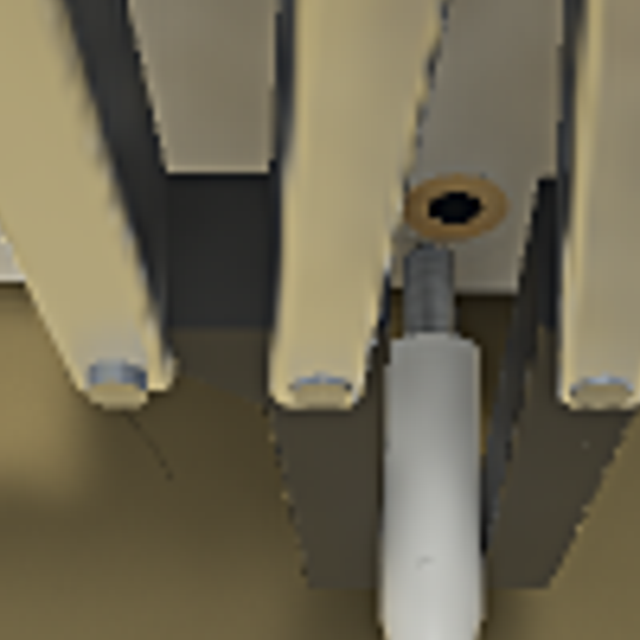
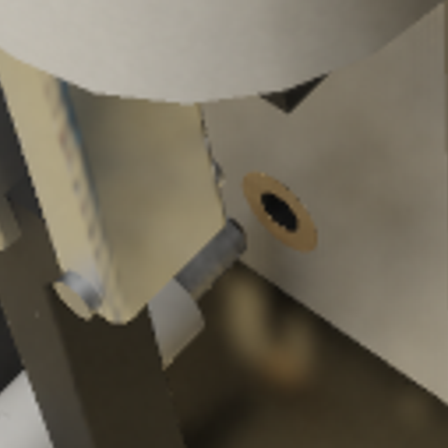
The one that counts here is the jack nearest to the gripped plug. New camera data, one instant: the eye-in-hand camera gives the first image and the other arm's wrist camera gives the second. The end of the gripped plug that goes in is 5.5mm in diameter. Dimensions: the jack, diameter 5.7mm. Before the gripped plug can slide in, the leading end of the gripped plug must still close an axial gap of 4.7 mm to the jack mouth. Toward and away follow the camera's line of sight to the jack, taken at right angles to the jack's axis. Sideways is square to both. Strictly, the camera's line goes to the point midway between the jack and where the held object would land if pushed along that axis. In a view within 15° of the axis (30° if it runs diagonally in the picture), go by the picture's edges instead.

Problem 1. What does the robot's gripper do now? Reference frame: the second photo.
Tilt the gripped plug's back end 2 degrees toward the top of the picture and 4 degrees toward the viewer, pivoting on its tip. Shift the gripped plug 0.0022 m toward the bottom of the picture and 0.0017 m toward the viewer. Then slide it straight in.

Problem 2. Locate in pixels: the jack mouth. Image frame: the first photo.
(454, 208)

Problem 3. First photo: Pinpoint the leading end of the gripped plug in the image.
(429, 252)

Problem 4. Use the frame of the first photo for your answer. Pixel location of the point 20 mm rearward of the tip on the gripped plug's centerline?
(430, 441)

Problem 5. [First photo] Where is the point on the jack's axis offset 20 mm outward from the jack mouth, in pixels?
(457, 389)

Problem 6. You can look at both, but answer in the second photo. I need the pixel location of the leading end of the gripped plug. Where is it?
(234, 228)

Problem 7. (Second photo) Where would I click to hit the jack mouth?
(279, 211)

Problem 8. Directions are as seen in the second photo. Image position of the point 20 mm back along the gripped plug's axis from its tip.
(112, 351)

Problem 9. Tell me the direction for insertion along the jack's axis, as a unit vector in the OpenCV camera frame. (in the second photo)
[0.64, -0.54, 0.55]

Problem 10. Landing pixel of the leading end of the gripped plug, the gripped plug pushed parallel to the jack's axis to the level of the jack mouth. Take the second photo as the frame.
(262, 201)

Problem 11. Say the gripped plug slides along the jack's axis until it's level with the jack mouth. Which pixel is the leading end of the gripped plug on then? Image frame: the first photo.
(429, 209)

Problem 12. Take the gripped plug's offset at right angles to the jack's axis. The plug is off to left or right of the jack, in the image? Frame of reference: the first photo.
Left

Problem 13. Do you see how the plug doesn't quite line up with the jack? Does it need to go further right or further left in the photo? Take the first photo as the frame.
It needs to go further right.
